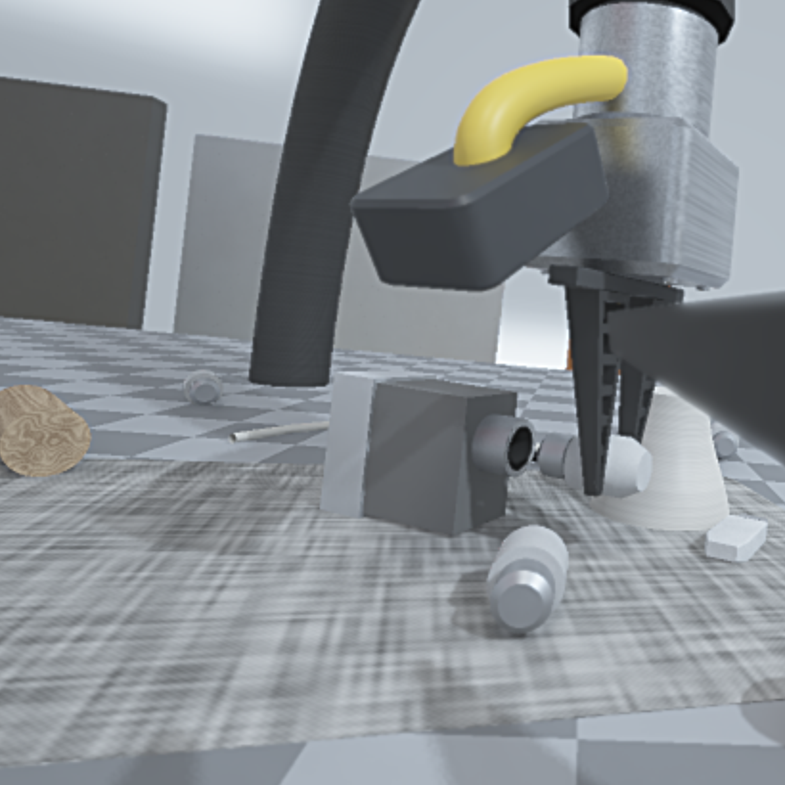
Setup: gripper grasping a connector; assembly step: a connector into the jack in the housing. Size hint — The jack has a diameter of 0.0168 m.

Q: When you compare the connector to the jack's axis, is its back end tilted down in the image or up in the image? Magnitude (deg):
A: 0.0°
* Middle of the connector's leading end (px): (545, 452)
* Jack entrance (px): (520, 448)
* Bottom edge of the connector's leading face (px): (541, 468)
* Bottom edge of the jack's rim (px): (515, 470)
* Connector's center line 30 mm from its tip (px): (619, 466)
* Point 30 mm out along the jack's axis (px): (592, 461)
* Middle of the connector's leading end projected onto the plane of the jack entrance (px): (520, 448)
